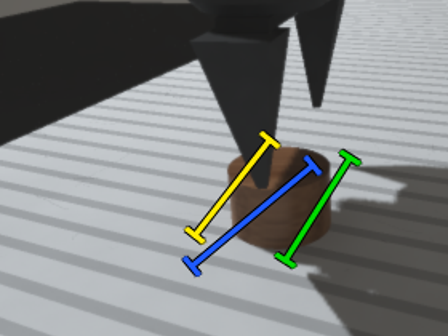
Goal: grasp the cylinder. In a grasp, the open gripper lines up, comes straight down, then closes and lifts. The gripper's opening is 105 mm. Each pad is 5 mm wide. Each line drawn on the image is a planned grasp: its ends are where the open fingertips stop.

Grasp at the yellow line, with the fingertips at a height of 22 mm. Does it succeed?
No.
